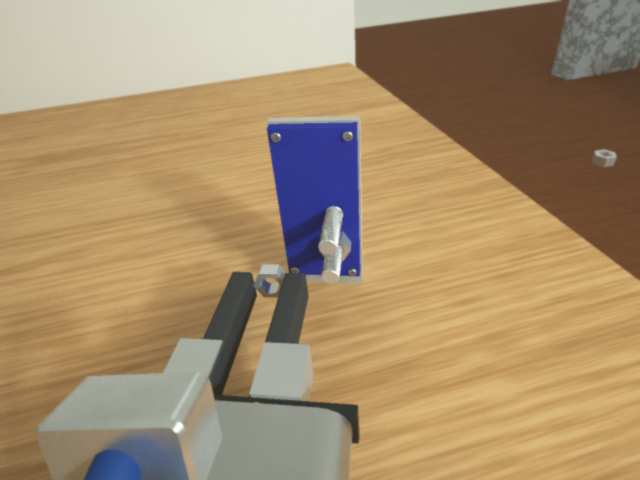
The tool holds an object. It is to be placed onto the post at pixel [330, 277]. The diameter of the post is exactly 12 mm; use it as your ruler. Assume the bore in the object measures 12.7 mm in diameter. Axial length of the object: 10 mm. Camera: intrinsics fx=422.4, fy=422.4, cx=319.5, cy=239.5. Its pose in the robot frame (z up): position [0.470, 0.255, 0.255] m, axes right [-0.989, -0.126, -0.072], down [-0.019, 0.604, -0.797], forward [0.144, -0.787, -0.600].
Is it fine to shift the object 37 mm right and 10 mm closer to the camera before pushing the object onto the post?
No. Tilt the object's back end 5° farther from the camera, pivoting on its leading end. Then make that move, and push it straight on.

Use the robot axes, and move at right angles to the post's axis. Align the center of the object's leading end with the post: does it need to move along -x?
yes

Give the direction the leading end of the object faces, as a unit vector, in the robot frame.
[0.04, -1.00, -0.08]

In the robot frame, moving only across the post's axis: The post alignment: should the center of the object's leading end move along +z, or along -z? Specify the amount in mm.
0 mm

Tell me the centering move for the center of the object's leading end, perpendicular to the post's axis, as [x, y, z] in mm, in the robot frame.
[-38.1, 0.1, -0.4]

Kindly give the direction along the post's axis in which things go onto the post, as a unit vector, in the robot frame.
[0.00, -1.00, 0.00]
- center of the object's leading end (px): (272, 276)
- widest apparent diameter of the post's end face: 18 px
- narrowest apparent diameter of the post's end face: 13 px
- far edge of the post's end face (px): (328, 283)
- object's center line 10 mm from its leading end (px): (269, 285)
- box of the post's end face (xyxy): [321, 270, 338, 283]
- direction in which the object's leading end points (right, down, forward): [0.09, -0.54, 0.84]
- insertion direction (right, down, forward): [0.13, -0.60, 0.79]
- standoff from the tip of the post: 1 mm
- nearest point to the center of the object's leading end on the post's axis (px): (329, 278)
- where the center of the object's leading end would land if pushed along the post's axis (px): (273, 275)
